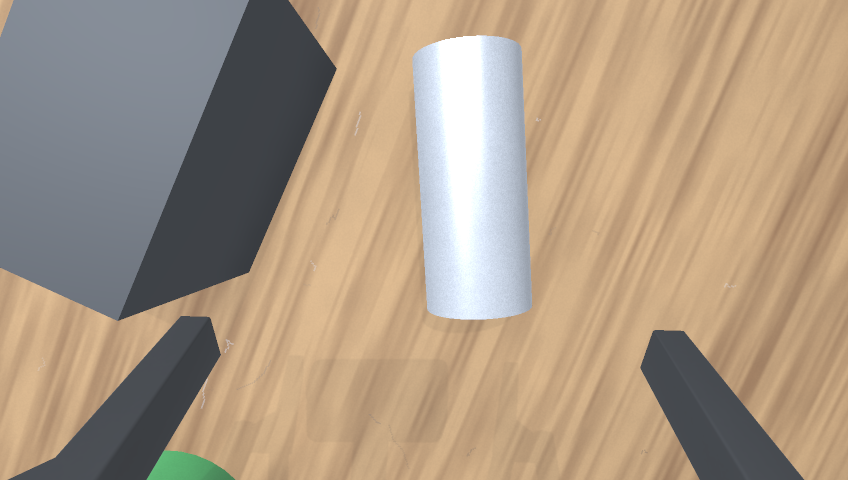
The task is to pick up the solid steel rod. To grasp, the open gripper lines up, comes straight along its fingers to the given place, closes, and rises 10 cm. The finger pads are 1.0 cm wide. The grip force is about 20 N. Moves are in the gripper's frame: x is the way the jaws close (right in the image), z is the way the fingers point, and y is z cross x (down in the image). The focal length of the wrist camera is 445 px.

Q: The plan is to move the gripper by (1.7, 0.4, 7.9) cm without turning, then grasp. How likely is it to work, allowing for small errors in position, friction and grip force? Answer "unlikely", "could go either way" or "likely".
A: could go either way

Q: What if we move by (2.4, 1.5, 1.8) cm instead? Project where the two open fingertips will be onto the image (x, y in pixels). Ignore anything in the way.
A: (357, 334) and (699, 345)

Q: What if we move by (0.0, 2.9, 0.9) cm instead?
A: (258, 402) and (599, 414)
